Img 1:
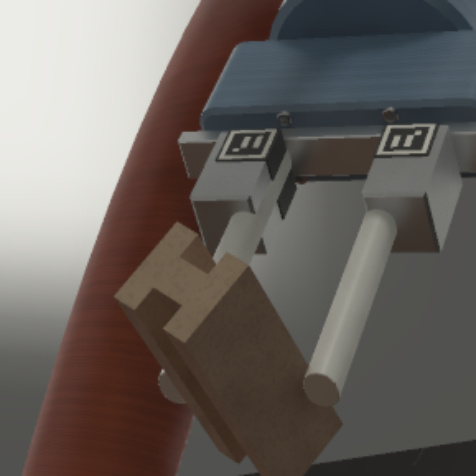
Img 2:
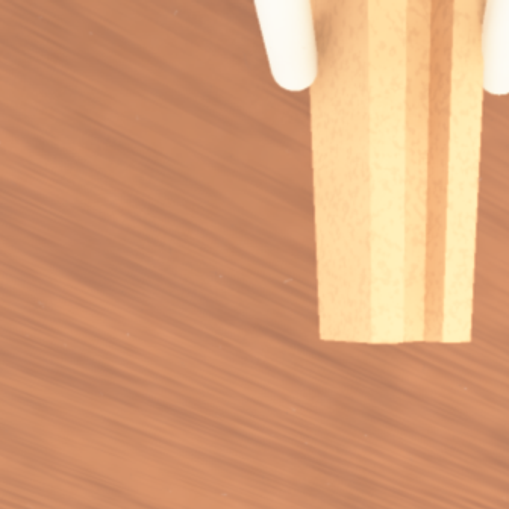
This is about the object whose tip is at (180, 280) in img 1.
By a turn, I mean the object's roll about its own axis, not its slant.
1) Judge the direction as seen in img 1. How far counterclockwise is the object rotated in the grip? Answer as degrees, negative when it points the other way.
-30
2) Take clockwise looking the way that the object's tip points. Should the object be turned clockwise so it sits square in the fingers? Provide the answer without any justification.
Yes
